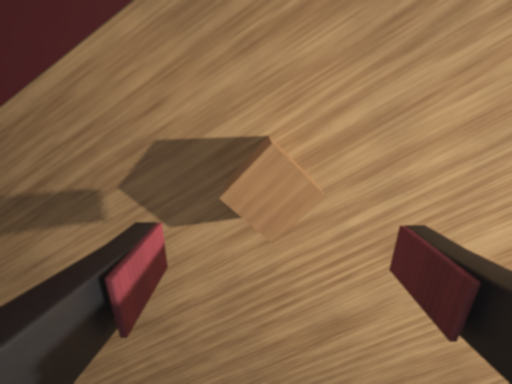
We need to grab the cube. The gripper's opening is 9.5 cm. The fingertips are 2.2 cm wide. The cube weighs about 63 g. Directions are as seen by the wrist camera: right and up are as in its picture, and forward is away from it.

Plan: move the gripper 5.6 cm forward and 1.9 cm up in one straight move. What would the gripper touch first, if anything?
Nothing

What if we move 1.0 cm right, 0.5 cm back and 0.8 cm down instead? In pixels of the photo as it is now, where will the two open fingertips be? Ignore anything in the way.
(186, 268) and (427, 271)

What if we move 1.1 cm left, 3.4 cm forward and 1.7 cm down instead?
(169, 262) and (337, 264)

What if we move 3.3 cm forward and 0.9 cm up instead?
(188, 216) and (358, 218)

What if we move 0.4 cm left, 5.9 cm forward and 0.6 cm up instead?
(193, 216) and (334, 218)

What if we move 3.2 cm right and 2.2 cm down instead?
(243, 298) and (471, 301)

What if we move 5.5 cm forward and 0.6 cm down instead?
(198, 234) and (343, 236)

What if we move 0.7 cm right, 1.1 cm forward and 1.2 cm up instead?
(190, 214) and (394, 216)

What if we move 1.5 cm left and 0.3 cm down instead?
(130, 253) and (358, 256)
